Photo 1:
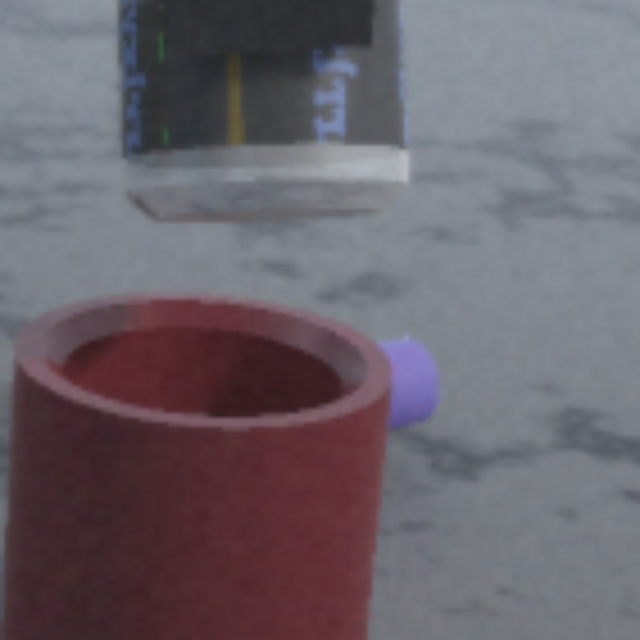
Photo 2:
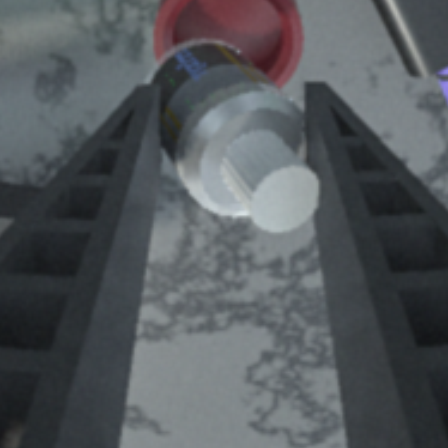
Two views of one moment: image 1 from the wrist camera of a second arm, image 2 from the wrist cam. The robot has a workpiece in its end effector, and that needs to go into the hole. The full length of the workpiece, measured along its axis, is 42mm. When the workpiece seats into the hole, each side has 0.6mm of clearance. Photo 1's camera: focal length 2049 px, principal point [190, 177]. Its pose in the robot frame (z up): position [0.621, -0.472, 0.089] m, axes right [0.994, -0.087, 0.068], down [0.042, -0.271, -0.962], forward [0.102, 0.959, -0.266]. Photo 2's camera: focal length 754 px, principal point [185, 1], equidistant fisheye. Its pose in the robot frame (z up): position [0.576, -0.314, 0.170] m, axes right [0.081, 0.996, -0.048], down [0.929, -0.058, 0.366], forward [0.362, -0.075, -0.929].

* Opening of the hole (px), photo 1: [204, 354]
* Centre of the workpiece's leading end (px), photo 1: [266, 216]
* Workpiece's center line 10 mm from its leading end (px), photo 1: [262, 85]
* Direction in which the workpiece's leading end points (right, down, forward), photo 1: [0.03, 1.00, -0.07]
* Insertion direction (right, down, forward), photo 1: [-0.07, 0.96, 0.27]
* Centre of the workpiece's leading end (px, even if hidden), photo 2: [195, 90]
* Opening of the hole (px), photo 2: [228, 42]
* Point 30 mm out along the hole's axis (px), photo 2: [228, 117]
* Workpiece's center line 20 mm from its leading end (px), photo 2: [232, 135]
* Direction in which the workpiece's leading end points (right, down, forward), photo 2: [-0.29, -0.26, 0.92]
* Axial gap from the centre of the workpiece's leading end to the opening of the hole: 13.7 mm
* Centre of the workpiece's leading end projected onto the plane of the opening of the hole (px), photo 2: [197, 58]
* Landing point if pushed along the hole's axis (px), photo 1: [252, 384]
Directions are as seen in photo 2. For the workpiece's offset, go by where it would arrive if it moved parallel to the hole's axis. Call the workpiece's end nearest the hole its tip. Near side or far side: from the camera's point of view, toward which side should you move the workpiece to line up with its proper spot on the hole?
Near side
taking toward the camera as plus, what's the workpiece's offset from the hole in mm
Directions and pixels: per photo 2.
-3.8 mm
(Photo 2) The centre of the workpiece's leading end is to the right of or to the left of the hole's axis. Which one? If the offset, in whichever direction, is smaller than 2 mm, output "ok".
Left
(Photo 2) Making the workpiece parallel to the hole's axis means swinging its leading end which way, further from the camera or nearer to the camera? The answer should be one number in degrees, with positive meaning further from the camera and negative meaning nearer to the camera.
-6
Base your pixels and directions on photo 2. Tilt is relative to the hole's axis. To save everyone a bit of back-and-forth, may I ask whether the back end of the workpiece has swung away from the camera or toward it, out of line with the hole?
Toward
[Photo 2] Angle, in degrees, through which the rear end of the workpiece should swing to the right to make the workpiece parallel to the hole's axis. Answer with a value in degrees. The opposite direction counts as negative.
-20
